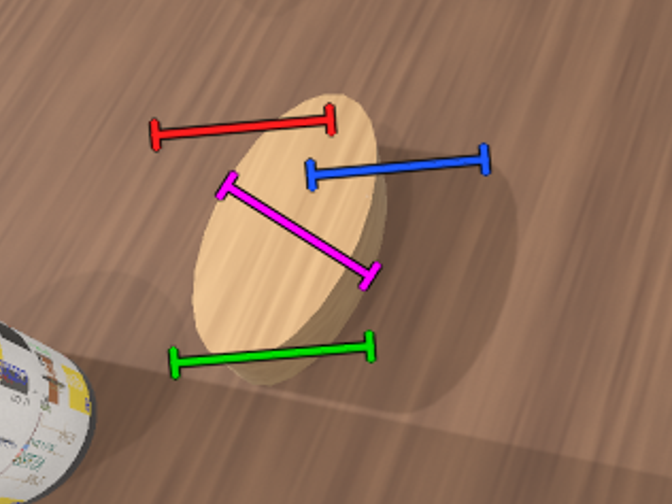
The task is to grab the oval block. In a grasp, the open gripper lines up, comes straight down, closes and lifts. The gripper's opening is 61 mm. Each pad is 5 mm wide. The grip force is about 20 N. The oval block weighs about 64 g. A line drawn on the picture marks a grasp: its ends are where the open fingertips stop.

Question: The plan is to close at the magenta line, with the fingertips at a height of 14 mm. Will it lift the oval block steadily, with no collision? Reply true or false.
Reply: true
